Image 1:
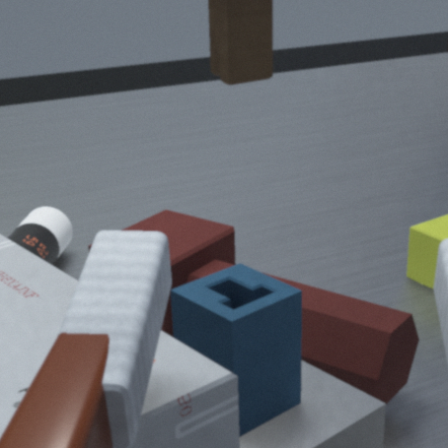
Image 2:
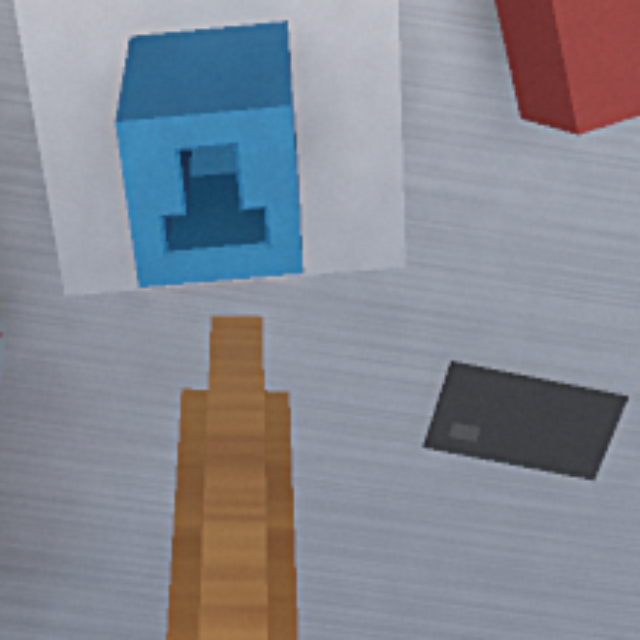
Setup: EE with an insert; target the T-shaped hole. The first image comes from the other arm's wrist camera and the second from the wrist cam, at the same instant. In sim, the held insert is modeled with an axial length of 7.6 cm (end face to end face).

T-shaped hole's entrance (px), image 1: (236, 290)
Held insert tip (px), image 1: (235, 77)
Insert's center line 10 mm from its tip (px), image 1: (234, 25)
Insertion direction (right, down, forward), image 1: [-0.01, 0.90, 0.44]
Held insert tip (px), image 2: (236, 363)
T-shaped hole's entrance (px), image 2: (212, 200)
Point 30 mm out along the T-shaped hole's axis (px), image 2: (206, 318)
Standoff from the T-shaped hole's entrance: 44.8 mm
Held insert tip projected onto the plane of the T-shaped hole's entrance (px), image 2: (239, 177)
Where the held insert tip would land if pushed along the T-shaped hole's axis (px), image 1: (241, 281)
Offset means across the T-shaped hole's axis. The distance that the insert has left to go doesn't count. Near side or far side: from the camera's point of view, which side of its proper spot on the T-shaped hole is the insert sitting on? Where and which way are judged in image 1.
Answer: Far side
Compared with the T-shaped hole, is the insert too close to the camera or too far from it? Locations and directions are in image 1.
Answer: Too far
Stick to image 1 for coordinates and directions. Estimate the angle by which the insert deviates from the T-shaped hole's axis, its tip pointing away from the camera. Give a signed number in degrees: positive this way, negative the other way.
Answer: 0
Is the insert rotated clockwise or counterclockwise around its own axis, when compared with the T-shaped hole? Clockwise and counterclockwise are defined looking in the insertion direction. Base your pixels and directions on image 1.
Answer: Clockwise
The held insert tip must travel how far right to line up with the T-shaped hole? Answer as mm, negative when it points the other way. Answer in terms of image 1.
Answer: -1.1
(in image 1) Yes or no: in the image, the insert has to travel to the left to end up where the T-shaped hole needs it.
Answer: Yes
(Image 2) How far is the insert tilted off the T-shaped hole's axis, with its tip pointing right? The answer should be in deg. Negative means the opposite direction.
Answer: 0
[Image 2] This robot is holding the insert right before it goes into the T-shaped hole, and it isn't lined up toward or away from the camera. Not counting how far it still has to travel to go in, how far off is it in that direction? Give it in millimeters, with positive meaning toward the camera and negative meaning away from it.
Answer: +2.9 mm
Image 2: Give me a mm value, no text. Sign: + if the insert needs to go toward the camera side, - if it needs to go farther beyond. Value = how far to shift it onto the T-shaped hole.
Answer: -2.9
